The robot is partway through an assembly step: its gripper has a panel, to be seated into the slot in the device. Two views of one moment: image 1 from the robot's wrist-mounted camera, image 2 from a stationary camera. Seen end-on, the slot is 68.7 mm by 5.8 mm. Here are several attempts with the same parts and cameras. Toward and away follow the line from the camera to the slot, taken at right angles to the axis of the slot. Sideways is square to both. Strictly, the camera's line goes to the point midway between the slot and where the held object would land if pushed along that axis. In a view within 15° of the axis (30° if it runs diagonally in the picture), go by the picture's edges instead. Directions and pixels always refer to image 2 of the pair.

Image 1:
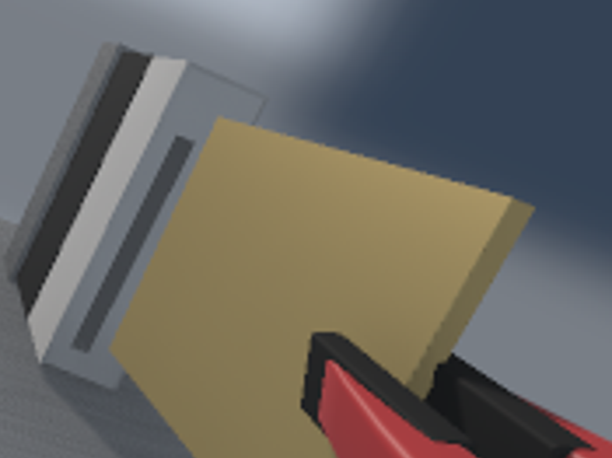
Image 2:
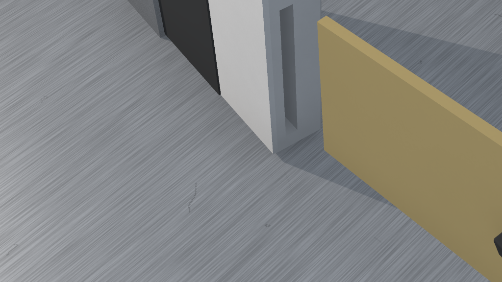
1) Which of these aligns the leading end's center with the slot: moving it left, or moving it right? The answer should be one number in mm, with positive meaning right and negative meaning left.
-6.0
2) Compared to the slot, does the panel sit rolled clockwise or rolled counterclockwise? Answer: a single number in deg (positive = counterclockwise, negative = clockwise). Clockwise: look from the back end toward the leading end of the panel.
+1
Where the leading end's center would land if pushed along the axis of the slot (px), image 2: (292, 56)
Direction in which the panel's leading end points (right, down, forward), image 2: [-0.65, -0.54, 0.54]

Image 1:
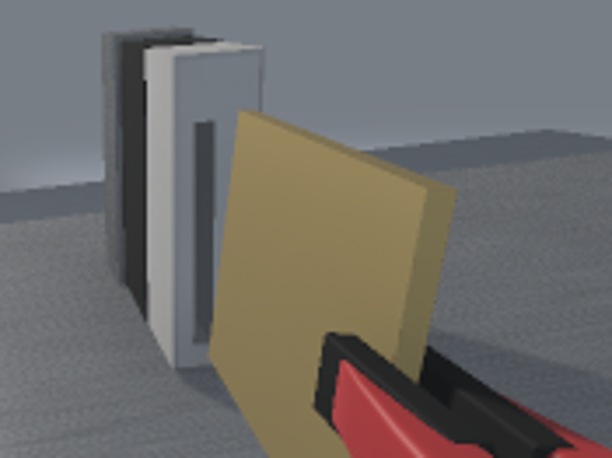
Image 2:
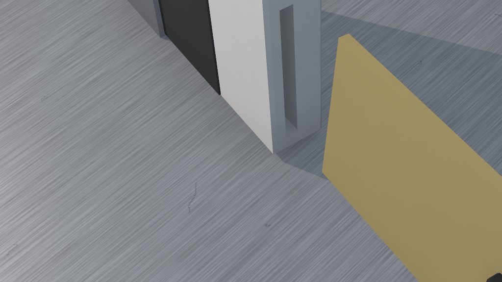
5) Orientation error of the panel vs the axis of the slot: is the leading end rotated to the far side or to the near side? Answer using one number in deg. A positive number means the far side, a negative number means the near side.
+1
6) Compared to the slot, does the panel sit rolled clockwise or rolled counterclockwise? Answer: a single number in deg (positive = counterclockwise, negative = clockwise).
-6
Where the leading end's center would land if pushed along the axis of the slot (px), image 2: (288, 61)
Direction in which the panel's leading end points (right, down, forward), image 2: [-0.53, -0.63, 0.57]

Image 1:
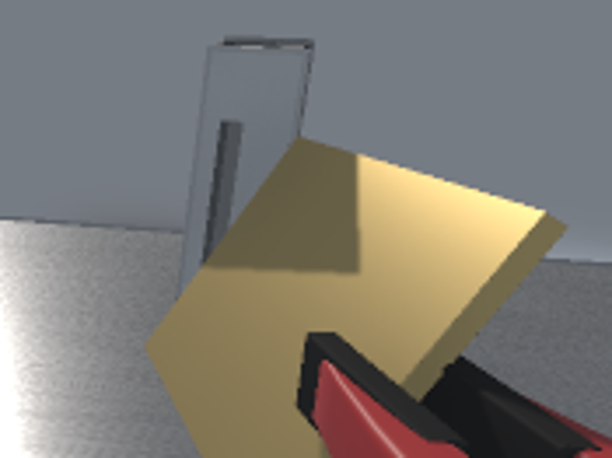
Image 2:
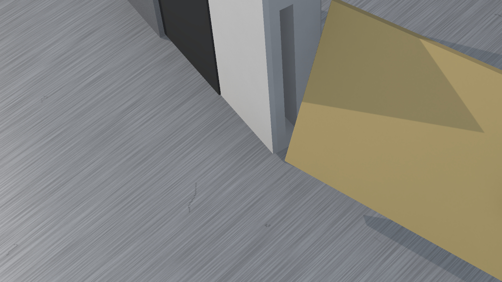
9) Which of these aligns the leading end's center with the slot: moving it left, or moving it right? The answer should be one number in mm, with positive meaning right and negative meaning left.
-3.4
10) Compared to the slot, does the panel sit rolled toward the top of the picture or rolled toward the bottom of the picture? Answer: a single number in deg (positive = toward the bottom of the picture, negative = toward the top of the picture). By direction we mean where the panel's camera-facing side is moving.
-29
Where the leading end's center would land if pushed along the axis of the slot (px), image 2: (295, 68)
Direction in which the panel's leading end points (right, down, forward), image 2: [-0.79, -0.43, 0.44]

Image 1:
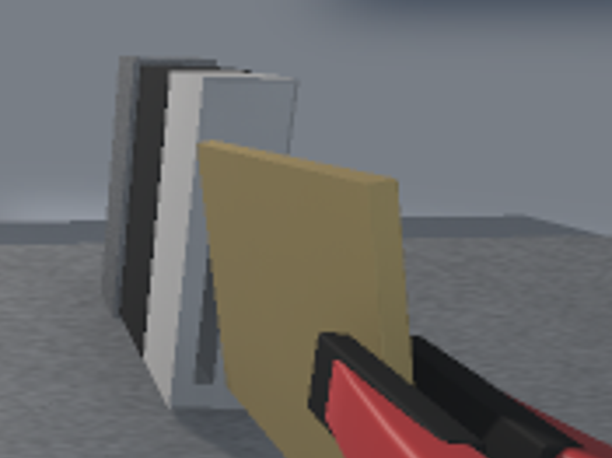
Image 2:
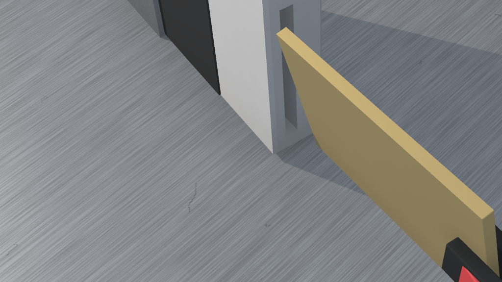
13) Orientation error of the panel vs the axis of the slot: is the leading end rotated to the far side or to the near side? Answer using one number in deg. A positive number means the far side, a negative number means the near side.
+3
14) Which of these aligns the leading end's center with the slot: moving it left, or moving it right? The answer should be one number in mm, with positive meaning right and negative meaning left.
+0.5
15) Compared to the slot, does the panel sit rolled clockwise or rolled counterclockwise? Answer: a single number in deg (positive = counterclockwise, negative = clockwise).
+12
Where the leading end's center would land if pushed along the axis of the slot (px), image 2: (282, 69)
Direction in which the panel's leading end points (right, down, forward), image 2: [-0.54, -0.58, 0.61]

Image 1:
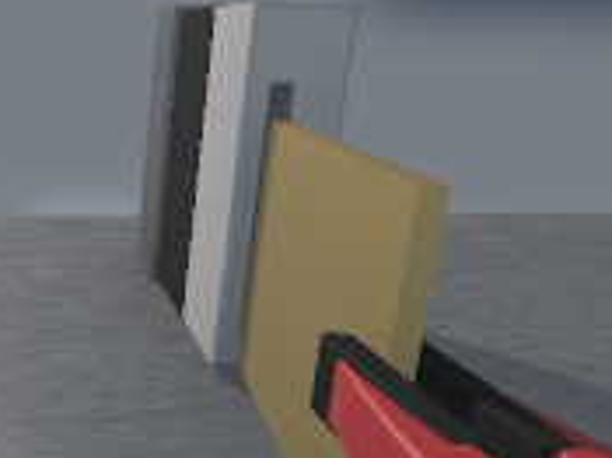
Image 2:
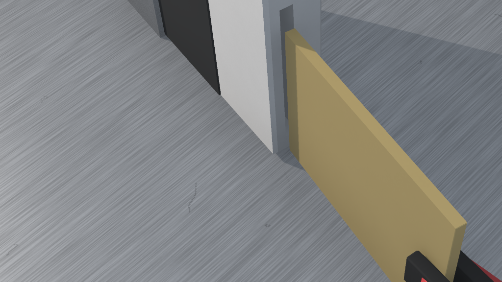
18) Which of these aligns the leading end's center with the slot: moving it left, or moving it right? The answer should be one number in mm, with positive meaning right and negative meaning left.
+4.2
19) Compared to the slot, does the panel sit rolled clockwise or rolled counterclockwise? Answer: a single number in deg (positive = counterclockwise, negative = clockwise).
0
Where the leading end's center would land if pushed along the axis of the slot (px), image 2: (289, 90)
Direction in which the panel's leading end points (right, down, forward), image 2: [-0.48, -0.66, 0.58]
